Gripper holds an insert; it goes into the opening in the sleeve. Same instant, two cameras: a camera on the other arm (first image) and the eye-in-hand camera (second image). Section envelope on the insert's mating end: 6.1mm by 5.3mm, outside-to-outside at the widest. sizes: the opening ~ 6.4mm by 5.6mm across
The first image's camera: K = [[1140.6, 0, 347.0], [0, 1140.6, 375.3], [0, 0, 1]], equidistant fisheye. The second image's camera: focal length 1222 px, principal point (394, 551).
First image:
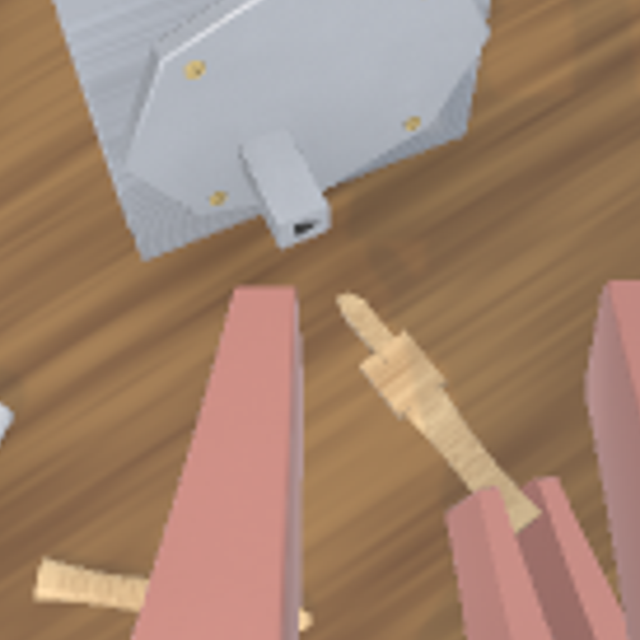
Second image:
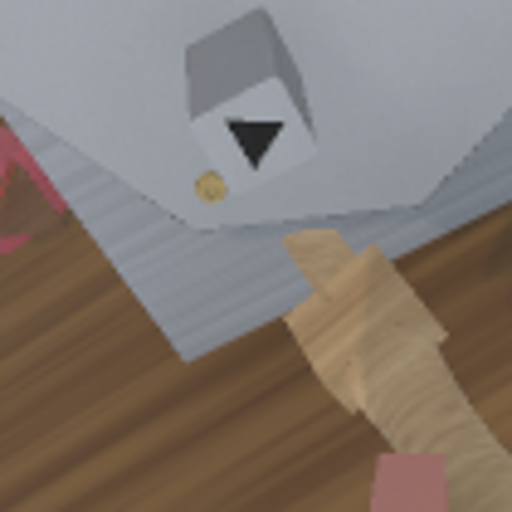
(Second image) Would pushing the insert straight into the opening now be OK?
No. Tilt the insert's rear end 11° left and 4° away from the camera, pivoting on its leading end. Turn it 8° clockwise, as seen from its rear end. Move the insert 3.3 mm left and 5.1 mm towards the camera. Then push it straight in.
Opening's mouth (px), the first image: (304, 228)
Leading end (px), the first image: (340, 297)
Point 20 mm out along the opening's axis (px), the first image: (343, 307)
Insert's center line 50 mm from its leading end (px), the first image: (489, 484)
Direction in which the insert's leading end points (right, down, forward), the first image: [-0.59, -0.76, 0.27]
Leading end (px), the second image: (302, 237)
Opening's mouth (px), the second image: (255, 138)
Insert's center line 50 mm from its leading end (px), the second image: (474, 488)
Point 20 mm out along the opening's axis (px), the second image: (267, 222)
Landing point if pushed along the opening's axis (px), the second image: (289, 173)
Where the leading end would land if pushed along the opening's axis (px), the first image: (310, 238)
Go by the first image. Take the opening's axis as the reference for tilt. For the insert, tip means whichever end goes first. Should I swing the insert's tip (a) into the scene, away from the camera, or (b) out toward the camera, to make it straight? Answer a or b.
a
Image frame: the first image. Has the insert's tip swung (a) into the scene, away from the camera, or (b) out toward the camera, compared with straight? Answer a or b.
b
